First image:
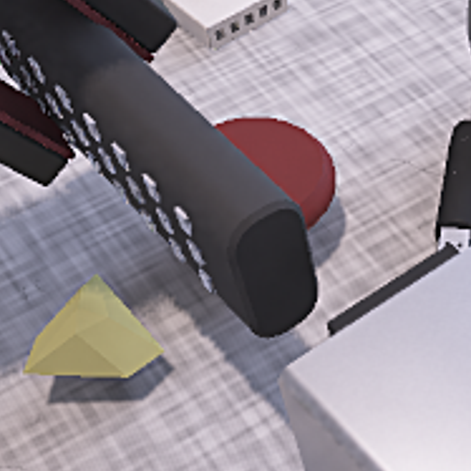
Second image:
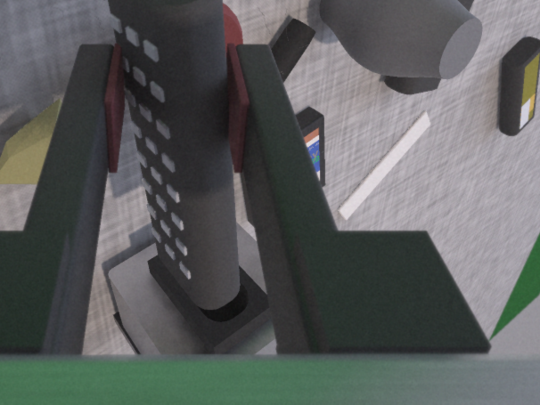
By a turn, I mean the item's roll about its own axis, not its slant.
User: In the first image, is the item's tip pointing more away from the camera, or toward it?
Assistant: Toward
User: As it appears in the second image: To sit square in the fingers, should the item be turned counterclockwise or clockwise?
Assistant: Clockwise
